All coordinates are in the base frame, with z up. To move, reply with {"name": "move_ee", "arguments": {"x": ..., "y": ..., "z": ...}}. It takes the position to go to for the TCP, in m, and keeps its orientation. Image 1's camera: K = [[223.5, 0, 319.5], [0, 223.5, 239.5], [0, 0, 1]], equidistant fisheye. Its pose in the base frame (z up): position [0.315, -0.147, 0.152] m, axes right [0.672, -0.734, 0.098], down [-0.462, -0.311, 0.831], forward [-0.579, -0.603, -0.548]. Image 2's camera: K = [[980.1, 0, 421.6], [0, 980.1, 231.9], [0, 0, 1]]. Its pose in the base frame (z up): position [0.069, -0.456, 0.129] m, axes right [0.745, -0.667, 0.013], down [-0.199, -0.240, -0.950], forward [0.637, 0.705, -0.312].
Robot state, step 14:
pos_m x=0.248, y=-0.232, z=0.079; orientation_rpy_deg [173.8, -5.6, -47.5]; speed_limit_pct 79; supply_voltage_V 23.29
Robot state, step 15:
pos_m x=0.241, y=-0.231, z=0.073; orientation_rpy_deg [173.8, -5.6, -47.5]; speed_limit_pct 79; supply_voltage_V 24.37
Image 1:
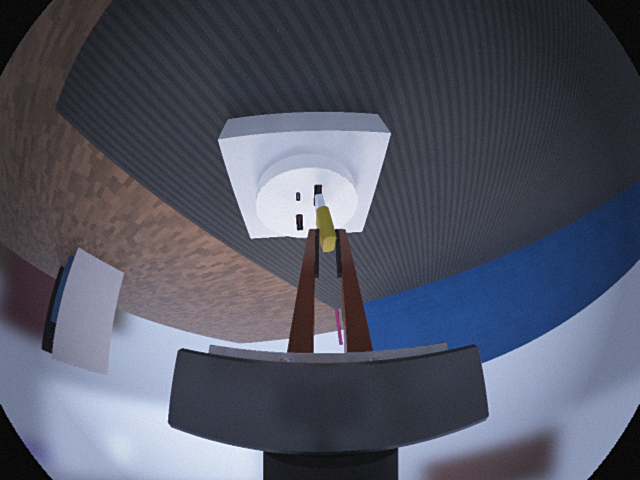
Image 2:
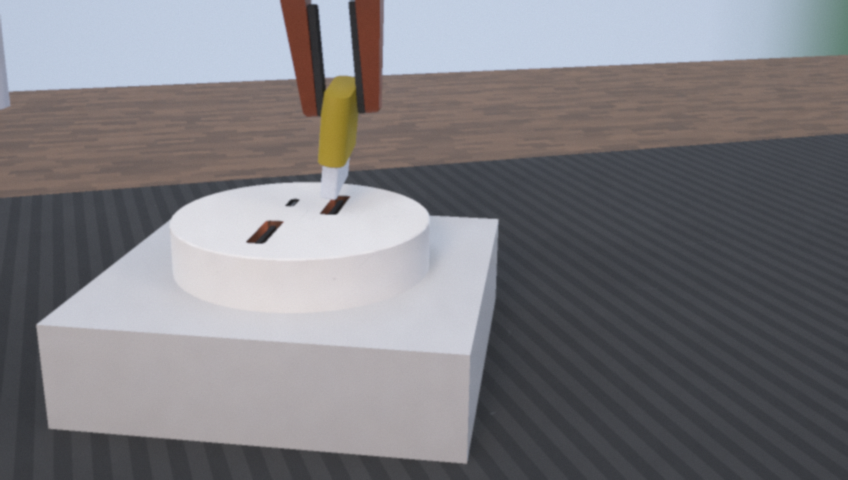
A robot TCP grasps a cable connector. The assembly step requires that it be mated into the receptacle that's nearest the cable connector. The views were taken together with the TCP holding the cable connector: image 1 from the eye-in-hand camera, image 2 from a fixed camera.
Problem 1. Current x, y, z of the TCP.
x=0.241, y=-0.231, z=0.073
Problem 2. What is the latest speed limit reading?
79%
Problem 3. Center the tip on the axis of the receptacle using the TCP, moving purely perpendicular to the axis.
{"name": "move_ee", "arguments": {"x": 0.242, "y": -0.230, "z": 0.073}}
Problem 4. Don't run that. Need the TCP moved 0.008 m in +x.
{"name": "move_ee", "arguments": {"x": 0.249, "y": -0.231, "z": 0.073}}
